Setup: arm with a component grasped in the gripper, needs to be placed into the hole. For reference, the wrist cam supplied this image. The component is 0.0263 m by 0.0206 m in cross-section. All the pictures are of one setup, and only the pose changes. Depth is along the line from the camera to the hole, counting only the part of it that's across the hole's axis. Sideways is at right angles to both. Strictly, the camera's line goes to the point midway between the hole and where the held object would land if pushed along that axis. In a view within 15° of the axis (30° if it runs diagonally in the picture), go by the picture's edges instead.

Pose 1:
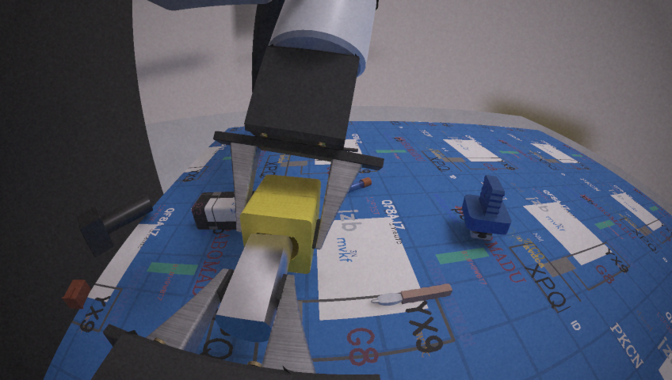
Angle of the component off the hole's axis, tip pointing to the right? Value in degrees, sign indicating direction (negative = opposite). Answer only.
-1
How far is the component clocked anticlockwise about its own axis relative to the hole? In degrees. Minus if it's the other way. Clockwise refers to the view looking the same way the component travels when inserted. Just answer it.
4
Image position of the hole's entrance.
(276, 245)
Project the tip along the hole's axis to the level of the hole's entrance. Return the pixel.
(270, 243)
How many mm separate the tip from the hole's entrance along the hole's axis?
0.6 mm

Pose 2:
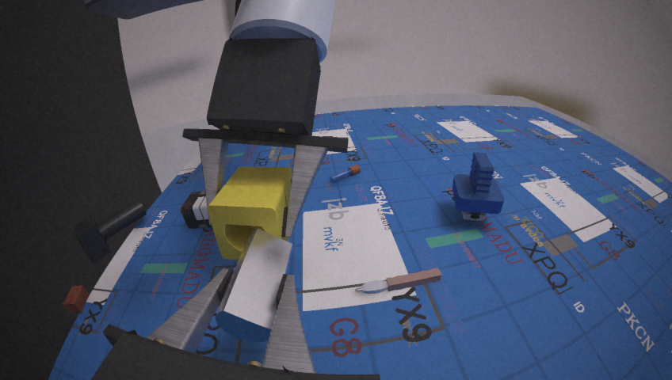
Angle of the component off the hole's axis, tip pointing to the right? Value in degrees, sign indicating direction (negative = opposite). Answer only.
0
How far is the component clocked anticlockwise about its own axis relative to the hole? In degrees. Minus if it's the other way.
-28
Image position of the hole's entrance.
(245, 236)
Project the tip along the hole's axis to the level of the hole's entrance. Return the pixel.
(270, 244)
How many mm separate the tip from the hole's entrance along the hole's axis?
0.1 mm
